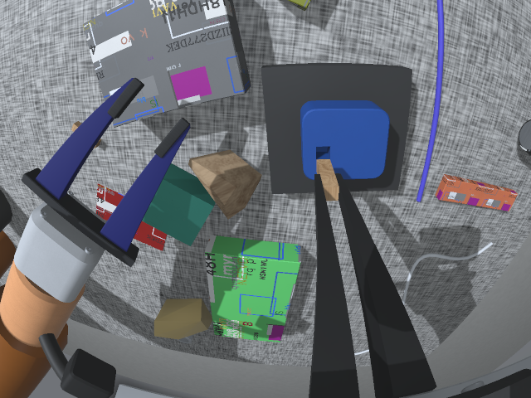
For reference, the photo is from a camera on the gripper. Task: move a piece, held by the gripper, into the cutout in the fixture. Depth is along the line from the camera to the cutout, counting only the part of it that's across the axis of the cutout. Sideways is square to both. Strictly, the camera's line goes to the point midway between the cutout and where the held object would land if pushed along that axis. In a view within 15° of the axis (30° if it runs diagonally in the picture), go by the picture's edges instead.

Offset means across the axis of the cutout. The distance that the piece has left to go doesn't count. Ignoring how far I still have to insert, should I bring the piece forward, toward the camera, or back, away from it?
I should bring it forward.
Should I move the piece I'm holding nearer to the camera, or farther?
I should move it nearer.
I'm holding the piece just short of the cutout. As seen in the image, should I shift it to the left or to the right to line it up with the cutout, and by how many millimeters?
To the right, 2 mm
